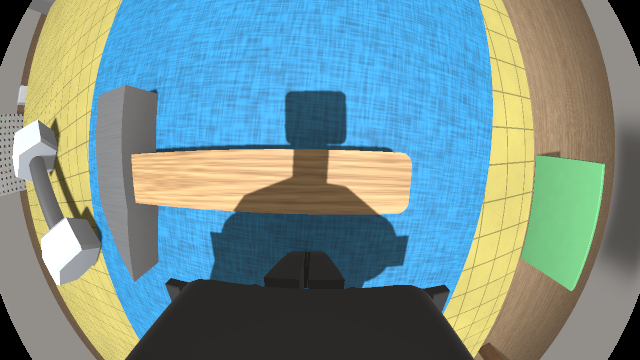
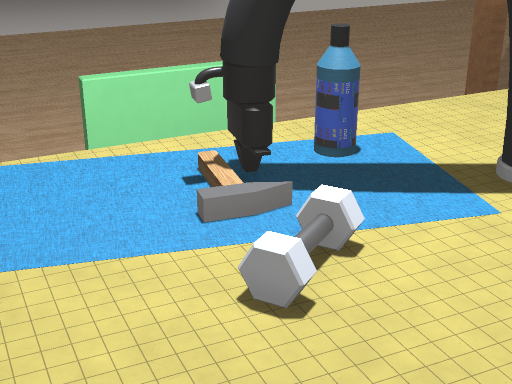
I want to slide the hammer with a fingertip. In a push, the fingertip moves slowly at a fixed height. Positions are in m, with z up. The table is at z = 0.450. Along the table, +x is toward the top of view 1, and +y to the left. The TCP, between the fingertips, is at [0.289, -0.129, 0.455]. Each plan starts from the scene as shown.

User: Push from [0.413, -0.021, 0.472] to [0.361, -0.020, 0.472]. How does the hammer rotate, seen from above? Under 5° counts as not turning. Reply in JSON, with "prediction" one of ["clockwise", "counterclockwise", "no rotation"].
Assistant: {"prediction": "no rotation"}

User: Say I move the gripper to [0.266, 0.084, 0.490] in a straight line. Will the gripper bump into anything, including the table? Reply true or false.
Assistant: true

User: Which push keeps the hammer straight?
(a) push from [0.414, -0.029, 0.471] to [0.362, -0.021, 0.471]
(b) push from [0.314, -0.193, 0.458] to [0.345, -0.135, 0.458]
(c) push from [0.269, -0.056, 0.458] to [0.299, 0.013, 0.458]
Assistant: (a)

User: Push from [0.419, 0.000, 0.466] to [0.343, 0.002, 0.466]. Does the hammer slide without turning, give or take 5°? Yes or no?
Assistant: No

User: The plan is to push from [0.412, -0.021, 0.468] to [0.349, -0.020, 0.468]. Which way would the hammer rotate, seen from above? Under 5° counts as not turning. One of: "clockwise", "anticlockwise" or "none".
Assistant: none

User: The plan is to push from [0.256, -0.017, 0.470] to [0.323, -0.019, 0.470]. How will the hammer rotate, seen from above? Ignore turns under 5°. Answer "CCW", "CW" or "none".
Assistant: CW

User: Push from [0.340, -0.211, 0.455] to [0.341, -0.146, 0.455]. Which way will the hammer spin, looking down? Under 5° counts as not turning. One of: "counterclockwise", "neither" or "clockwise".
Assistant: neither

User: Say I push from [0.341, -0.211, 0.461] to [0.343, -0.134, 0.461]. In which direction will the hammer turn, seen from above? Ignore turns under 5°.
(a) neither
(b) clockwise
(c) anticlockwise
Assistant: a

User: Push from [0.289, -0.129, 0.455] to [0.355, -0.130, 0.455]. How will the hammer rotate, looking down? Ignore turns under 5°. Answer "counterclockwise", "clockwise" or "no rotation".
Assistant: counterclockwise

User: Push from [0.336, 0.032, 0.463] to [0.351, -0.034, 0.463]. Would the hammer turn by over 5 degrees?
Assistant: No.
